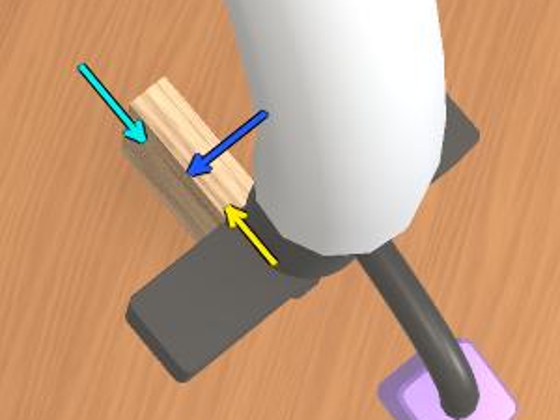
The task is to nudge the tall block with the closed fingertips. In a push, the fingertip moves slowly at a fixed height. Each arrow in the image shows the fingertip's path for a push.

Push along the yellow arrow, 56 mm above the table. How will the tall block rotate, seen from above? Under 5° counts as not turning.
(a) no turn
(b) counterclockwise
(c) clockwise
a
